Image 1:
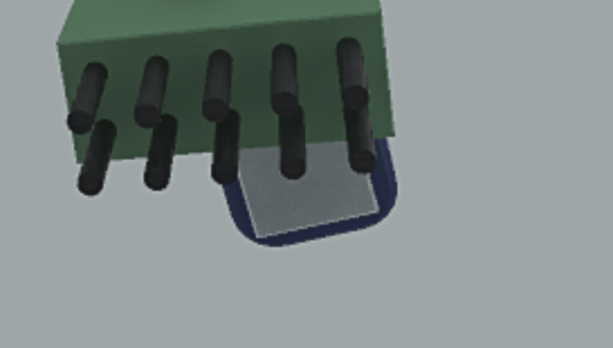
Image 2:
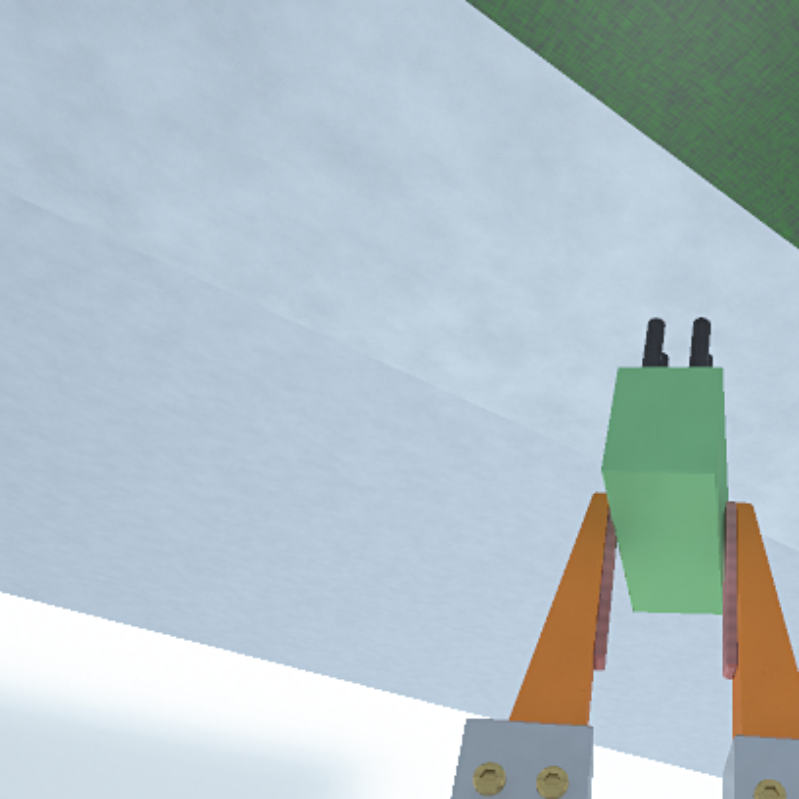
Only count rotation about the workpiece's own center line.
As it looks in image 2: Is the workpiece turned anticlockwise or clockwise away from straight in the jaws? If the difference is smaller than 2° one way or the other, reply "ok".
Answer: anticlockwise

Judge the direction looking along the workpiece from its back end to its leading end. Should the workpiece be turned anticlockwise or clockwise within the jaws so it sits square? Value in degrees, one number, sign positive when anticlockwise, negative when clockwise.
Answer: -8

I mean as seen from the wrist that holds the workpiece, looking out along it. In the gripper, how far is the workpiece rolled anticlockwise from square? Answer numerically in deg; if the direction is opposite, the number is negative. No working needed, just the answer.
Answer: +8
